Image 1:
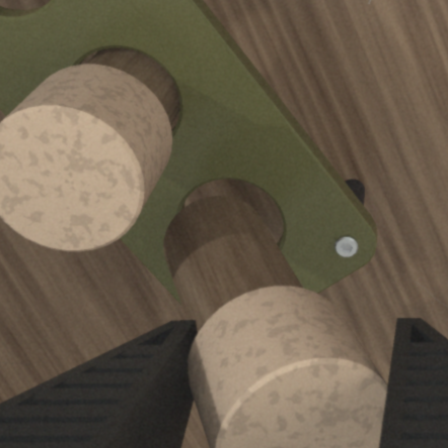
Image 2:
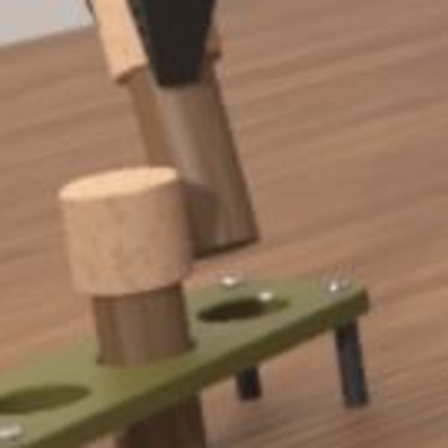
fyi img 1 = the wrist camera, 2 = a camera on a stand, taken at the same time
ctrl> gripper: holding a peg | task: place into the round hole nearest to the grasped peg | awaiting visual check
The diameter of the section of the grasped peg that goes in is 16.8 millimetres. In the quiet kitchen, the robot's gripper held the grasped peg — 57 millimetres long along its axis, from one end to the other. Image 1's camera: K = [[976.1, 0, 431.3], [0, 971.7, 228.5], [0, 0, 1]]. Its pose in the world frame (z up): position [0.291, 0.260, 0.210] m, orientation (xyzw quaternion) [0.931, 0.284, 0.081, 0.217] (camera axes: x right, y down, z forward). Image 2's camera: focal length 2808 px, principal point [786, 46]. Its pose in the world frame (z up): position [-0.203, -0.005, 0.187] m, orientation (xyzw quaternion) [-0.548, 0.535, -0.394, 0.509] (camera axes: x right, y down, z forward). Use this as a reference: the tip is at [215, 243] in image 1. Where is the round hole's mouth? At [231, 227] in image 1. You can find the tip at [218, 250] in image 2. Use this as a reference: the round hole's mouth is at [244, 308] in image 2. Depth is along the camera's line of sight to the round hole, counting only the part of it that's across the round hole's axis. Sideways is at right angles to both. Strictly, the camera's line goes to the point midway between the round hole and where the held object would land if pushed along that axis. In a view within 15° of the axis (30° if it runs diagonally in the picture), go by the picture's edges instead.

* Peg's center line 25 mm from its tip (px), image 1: [249, 314]
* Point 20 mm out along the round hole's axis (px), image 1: [211, 283]
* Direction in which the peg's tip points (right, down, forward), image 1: [-0.38, -0.40, 0.84]
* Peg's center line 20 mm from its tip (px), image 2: [191, 152]
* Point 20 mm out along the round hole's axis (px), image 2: [229, 209]
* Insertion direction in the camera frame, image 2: [0.11, 0.98, 0.17]
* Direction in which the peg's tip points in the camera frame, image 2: [0.29, 0.95, -0.14]
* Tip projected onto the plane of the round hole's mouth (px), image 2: [227, 312]
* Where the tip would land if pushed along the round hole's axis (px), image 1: [227, 210]
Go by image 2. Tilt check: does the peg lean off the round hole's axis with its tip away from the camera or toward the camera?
Toward
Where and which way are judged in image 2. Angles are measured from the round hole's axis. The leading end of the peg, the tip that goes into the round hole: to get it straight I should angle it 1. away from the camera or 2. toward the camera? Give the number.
1
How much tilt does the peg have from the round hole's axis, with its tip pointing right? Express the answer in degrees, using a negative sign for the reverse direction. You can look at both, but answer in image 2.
6
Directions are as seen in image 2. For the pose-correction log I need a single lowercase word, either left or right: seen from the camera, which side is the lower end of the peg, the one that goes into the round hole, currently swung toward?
right
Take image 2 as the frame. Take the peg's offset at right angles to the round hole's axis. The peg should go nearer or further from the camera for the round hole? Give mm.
Further, 1 mm.
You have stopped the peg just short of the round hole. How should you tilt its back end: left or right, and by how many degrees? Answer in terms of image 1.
Left, 19°
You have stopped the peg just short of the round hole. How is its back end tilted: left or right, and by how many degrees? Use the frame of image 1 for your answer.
Right, 19°
